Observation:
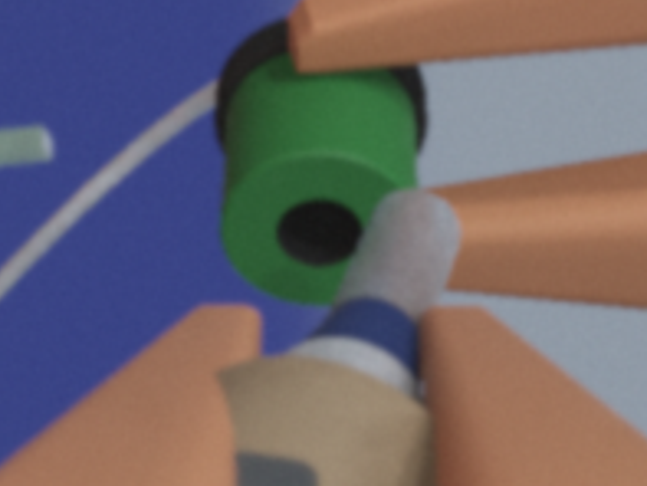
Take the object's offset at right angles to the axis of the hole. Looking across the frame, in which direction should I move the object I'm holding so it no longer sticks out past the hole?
To the left.
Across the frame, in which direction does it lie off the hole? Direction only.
right
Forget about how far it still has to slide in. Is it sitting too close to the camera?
Yes
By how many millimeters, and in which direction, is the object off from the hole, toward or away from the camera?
7.7 mm toward the camera
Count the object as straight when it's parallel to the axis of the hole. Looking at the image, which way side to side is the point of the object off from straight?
Right
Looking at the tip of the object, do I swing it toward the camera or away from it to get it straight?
Toward
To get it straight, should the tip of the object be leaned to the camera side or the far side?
Lean it 10° to the camera side.
